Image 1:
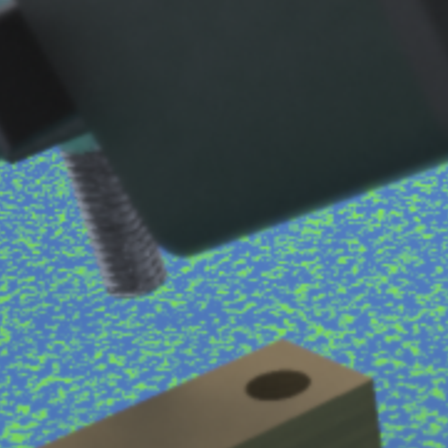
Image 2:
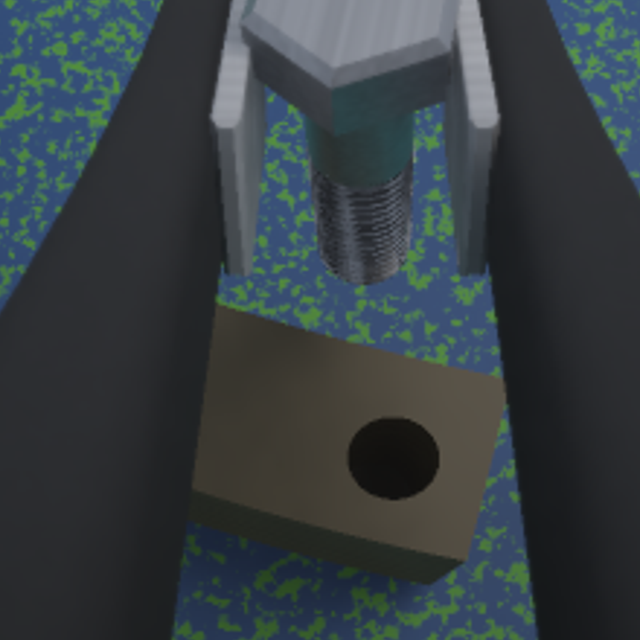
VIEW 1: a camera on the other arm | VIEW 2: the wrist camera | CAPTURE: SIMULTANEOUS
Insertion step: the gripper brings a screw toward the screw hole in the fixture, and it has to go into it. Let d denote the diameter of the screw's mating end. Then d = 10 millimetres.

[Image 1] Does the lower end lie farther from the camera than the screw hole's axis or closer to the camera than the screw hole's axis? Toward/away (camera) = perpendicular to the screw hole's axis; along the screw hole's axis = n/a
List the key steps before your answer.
Image 1: lower end at [137, 284], screw hole at [277, 385]
Image 2: lower end at [364, 246], screw hole at [393, 458]
Let g be the gap along the axis, d the offset away from image 1's camera, and s the offset to the right in image 1
s ≈ -18.1 mm
In image 1 it looks 18.4 mm out along the axis: 0.89 g + 0.45 d + 0.02 s = 18.4
In image 2 it looks 19.9 mm out along the axis: 0.23 g + 0.92 d - 0.32 s = 19.9
Solving: g = 15.3 mm, d = 11.5 mm
So: farther
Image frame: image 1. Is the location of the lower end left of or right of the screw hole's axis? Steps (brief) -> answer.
Lower end at [137, 284], screw hole at [277, 385]
Gap along the axis ≈ 15.2 mm
Pushed straight in, it lands at [156, 373]
Its miss has a component of 117.4 px left
Scale that way ≈ 6.5 px/mm
Offset = 117.4 / 6.5 = 18.1 mm
So: left
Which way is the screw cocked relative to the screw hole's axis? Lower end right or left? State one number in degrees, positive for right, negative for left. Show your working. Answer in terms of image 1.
Lower end at [137, 284]
20 mm back along its center line: [98, 163]
If it were straight, that would be at [110, 158]
The difference has a component of 12.3 px left
At about 7.0 px/mm, that's 12.3 / 7.0 = 1.8 mm
Its rear end leans asin(1.8 / 20) = 5° that way, so its lower end points right
So: 5
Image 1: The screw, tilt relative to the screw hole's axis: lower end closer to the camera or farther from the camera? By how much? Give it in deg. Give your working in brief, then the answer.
Lower end at [137, 284]
20 mm back along its center line: [98, 163]
If it were straight, that would be at [110, 158]
The difference has a component of 1.9 px closer to the camera
At about 2.12 px/mm, that's 1.9 / 2.12 = 0.9 mm
Its rear end leans asin(0.9 / 20) = 3° that way, so its lower end points farther from the camera
So: 3° farther
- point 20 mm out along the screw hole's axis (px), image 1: [257, 264]
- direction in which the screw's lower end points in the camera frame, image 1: [0.15, 0.81, 0.56]
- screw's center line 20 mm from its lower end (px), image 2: [361, 161]
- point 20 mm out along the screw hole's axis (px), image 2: [414, 418]
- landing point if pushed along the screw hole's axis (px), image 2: [354, 292]
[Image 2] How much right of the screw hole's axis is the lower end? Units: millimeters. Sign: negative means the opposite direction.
-10.2
